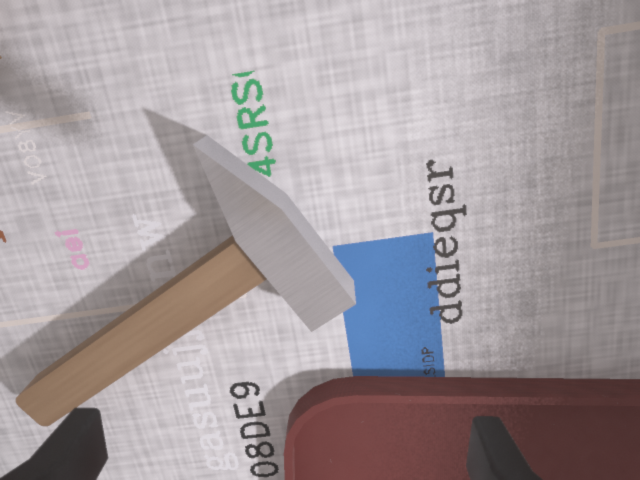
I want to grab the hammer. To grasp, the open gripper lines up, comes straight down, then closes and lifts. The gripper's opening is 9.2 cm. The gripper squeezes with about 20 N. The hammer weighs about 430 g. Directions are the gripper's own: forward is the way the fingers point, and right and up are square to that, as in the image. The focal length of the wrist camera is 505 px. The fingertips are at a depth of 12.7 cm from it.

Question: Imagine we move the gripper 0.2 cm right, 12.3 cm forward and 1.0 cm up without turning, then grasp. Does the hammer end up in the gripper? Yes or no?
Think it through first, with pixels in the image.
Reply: Open fingertips: [214, 233] and [409, 236]
Their height above the table: 0.7 cm
Way in: clear.
The fingers overlap it by 1.8 cm from their tips.
Width at the pads: 4.3 cm
Once gripped, the pads press on it about 15° from head-on.
Weight: about 430 g
Center of mass: [269, 252], 0.6 cm horizontally from the middle of where it's gripped
The pads can hold that.
Answer: Yes

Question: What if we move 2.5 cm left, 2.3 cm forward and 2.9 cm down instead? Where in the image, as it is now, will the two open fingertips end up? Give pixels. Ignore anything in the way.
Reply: [67, 456] and [358, 463]

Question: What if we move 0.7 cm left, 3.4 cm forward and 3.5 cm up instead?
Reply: [112, 256] and [428, 261]

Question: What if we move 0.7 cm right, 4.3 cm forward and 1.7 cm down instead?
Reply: [184, 386] and [453, 391]

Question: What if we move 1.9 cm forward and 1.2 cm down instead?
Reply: [136, 423] and [448, 429]

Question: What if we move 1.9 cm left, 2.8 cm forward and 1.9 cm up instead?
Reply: [71, 313] and [386, 319]

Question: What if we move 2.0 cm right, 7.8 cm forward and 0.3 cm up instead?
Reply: [237, 290] and [471, 294]

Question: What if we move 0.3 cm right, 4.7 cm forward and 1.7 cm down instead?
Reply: [174, 379] and [436, 384]

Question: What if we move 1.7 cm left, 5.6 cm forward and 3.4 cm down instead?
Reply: [134, 400] and [375, 406]
